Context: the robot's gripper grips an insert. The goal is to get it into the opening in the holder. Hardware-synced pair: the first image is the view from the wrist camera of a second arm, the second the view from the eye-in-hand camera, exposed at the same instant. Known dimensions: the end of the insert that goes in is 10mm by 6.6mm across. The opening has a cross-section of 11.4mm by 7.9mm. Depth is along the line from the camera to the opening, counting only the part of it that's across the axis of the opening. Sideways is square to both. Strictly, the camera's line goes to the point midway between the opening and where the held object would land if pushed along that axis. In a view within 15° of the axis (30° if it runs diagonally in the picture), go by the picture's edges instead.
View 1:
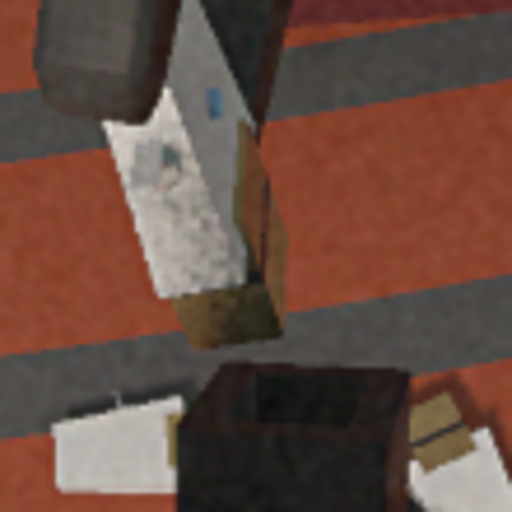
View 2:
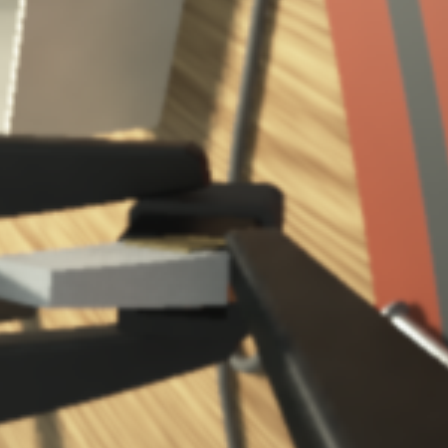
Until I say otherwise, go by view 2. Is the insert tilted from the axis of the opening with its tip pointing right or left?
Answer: right
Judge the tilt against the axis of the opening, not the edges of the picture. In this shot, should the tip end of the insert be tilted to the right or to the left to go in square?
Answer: It should be tilted to the left.
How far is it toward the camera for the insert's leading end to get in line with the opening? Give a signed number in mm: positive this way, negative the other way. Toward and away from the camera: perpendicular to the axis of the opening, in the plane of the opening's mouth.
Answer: -7.2
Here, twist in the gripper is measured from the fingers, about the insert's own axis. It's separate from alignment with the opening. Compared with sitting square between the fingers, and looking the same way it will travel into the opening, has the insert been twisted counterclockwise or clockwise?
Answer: clockwise
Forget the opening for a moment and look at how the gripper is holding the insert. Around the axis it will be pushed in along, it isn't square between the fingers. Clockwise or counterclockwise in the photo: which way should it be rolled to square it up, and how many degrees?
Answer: counterclockwise, 7 degrees
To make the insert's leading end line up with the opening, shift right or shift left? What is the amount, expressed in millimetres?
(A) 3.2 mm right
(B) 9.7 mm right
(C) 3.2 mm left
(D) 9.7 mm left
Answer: C
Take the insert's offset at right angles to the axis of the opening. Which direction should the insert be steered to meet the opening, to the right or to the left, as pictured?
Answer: It should be steered to the left.
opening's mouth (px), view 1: (300, 398)
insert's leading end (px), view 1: (242, 296)
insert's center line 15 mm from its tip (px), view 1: (182, 137)
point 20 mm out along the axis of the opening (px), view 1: (304, 104)
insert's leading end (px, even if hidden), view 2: (225, 266)
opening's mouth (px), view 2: (183, 288)
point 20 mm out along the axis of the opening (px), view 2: (145, 347)
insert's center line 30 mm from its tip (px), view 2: (23, 281)
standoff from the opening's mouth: 5.5 mm
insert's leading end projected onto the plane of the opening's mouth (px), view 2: (232, 252)
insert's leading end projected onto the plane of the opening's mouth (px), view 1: (241, 371)
